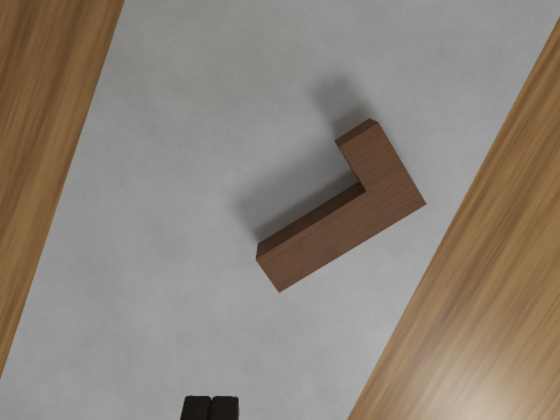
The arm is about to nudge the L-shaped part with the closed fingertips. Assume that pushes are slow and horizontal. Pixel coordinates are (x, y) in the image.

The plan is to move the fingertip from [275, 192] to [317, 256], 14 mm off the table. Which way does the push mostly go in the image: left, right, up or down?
down

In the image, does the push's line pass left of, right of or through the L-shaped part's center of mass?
Left of it

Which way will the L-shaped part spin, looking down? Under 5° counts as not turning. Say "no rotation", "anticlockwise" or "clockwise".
anticlockwise
